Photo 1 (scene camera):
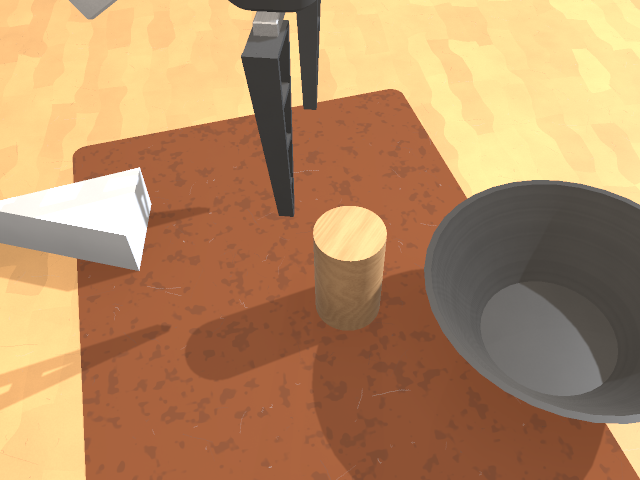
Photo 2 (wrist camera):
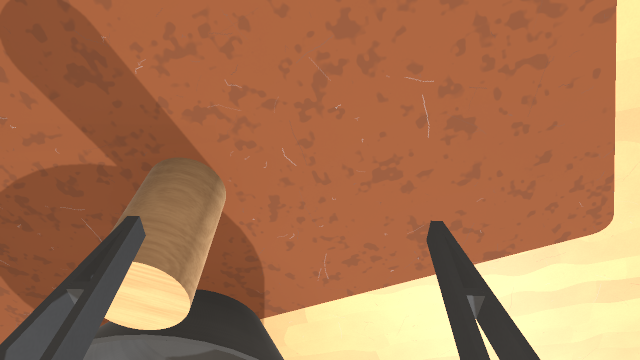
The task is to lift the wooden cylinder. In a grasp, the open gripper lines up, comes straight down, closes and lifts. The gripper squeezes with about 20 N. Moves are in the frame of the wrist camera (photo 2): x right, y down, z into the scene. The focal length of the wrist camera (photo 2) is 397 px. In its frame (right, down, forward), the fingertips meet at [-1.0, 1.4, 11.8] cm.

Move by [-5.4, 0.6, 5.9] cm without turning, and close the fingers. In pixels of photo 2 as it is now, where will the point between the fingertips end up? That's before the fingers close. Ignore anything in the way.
[175, 224]

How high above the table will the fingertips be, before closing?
1.8 cm

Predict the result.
It's held firmly, and lifts cleanly.

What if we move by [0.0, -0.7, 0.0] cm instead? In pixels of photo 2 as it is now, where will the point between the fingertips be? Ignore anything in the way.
[285, 204]

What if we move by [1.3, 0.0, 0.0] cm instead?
[328, 227]
